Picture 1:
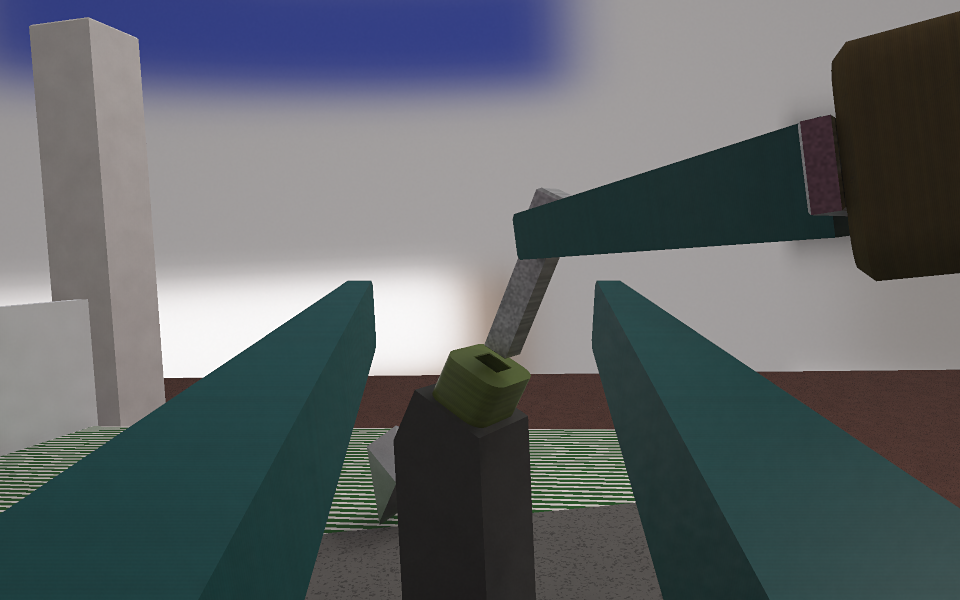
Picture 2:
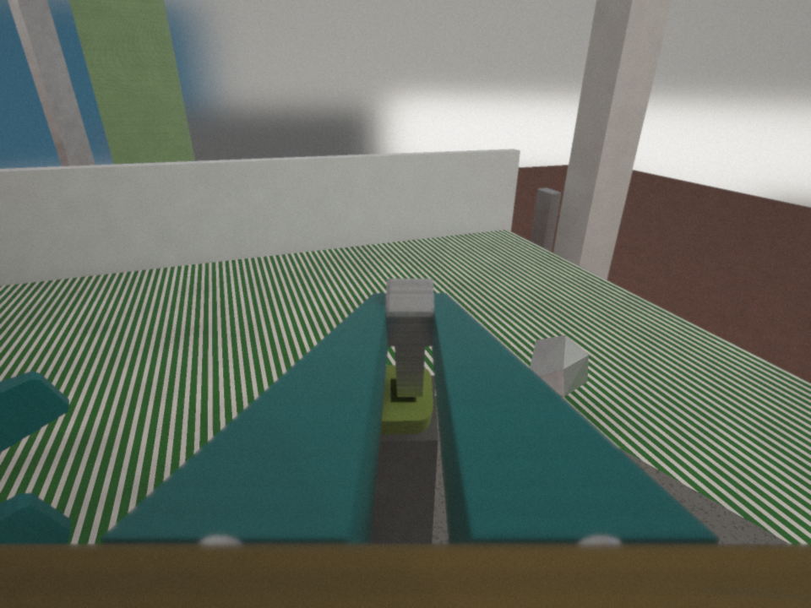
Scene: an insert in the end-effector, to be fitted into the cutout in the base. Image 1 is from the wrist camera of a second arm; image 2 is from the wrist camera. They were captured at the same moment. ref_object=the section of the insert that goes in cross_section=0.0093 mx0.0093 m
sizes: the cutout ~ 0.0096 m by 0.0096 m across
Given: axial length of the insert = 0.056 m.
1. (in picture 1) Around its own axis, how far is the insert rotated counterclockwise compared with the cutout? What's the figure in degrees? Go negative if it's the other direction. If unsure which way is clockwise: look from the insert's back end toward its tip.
-1
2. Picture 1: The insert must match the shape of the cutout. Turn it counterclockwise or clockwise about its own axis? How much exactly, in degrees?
counterclockwise, 1 degree
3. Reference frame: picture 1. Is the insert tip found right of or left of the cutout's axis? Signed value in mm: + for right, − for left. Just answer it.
1.1
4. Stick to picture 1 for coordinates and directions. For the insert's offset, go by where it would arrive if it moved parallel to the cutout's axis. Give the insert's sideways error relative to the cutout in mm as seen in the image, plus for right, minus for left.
+1.1 mm
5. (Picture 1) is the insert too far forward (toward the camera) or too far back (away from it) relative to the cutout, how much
too far back, 2.2 mm
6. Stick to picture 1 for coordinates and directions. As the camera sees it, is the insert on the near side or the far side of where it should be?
the far side
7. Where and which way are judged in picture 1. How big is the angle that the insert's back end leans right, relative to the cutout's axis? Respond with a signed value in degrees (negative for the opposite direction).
-3
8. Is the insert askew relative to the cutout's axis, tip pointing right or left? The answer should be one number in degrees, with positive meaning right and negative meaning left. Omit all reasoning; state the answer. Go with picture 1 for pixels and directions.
3
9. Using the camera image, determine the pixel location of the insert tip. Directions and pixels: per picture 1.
(501, 350)
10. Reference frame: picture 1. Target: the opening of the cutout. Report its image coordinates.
(492, 362)
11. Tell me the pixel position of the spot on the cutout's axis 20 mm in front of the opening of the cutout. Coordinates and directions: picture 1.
(516, 311)
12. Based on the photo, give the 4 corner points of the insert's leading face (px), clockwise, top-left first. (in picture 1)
(483, 345), (498, 341), (519, 354), (505, 359)
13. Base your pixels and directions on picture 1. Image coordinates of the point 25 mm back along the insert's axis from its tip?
(528, 284)
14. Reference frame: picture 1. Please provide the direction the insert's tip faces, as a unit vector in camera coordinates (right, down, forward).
[-0.34, 0.88, 0.33]
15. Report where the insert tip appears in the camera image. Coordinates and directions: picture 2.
(409, 385)
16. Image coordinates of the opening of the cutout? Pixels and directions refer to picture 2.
(403, 390)
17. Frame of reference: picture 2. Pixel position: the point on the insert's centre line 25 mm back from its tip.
(409, 352)
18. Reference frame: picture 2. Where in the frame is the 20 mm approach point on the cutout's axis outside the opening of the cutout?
(404, 367)
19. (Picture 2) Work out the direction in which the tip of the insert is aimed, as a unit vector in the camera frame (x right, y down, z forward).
[0.00, 0.58, 0.81]
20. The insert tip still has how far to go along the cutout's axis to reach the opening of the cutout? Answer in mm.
4.5 mm
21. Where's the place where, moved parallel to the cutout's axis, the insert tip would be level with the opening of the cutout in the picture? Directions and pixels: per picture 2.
(409, 390)
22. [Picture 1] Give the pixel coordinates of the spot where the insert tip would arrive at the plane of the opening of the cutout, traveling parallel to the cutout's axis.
(496, 361)
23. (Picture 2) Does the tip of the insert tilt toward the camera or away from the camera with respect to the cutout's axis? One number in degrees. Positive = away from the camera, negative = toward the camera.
-2
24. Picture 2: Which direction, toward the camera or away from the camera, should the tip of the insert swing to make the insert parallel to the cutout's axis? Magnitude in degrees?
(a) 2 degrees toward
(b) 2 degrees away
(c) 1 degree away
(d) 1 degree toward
b
